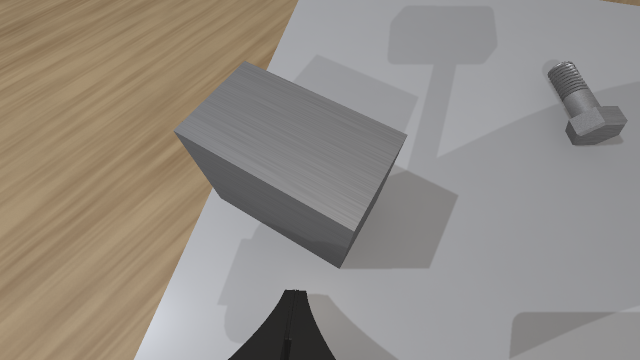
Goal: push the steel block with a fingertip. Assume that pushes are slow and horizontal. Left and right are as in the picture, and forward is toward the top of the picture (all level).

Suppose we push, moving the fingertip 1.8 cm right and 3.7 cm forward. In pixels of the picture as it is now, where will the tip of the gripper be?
[332, 228]

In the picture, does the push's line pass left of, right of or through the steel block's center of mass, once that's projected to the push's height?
Right of it

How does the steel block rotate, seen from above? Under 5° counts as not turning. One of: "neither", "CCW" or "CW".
CCW

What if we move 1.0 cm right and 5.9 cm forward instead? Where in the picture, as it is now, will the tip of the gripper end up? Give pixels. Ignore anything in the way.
[317, 190]

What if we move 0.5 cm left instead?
[285, 301]

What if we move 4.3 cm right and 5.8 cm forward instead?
[374, 193]
